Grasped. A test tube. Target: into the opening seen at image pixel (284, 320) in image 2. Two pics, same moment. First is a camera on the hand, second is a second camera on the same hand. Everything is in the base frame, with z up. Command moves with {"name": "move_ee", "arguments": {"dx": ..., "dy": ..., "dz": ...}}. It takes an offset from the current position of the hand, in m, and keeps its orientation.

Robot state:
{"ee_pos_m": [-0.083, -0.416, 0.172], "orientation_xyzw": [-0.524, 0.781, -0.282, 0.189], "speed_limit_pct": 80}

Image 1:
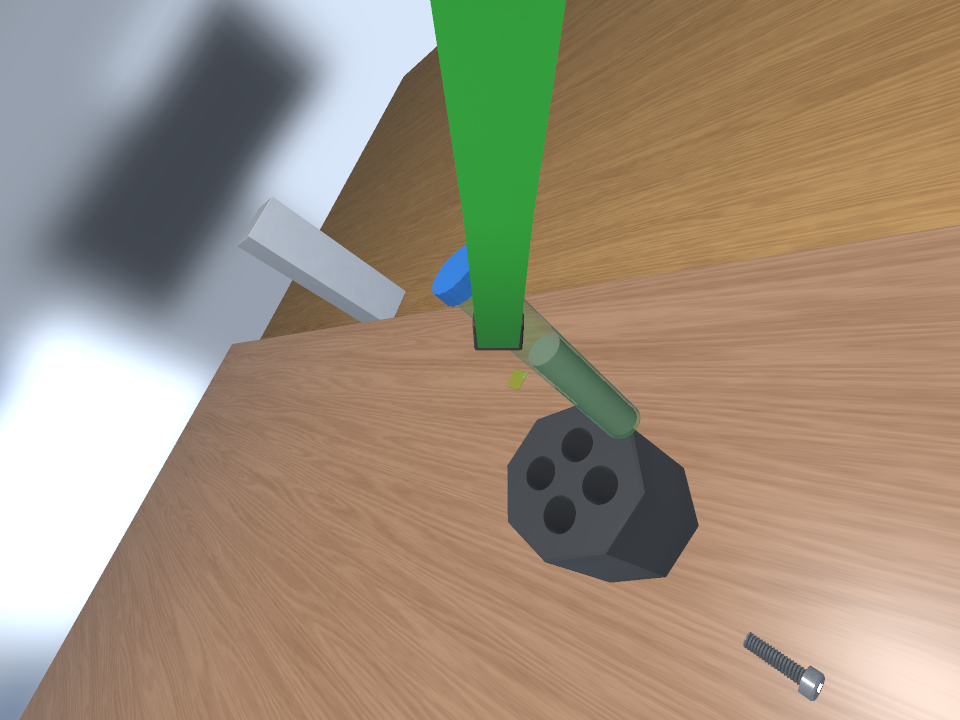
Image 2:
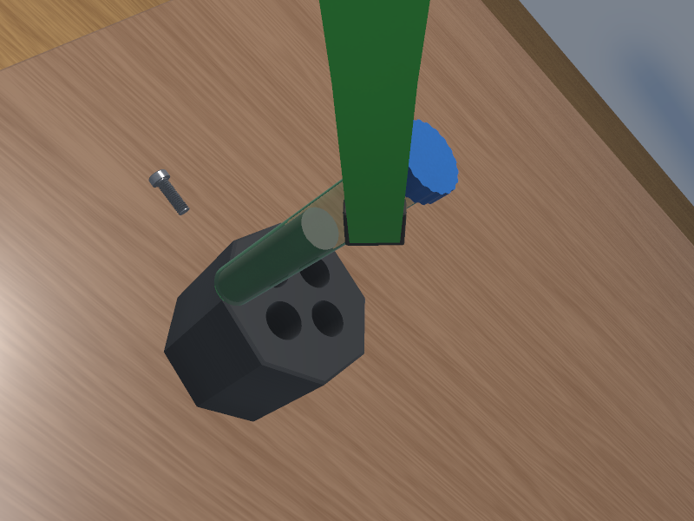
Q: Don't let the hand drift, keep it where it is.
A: {"name": "move_ee", "arguments": {"dx": 0.000, "dy": 0.000, "dz": 0.000}}
